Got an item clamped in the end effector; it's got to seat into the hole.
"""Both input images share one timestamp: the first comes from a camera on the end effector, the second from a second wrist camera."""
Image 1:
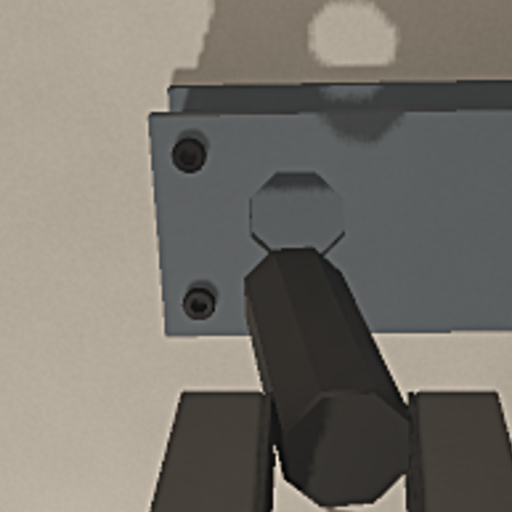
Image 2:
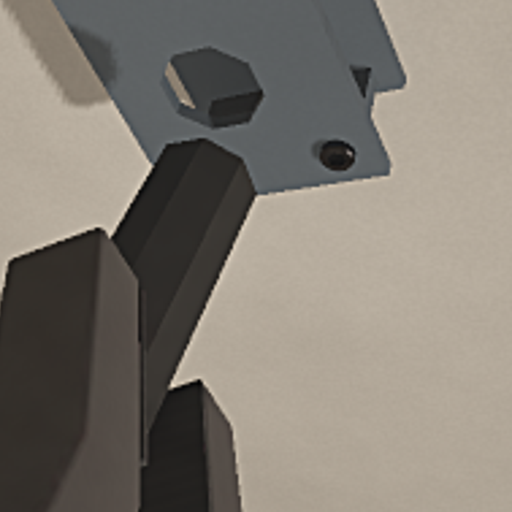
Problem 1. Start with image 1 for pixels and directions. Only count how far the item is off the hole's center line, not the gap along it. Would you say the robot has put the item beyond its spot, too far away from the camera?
Yes
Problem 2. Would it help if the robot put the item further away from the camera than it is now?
No
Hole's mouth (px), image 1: [297, 218]
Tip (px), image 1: [293, 293]
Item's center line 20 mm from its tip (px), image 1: [316, 359]
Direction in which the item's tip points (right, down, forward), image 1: [-0.17, -0.36, 0.92]
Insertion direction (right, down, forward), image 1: [0.00, -0.36, 0.93]
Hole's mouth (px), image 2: [211, 89]
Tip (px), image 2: [204, 181]
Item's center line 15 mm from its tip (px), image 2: [165, 255]
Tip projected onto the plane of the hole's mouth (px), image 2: [237, 83]
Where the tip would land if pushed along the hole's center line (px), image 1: [298, 243]
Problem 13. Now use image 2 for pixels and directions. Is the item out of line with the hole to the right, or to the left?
right
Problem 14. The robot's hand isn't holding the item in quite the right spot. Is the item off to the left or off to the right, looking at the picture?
It's off to the right.
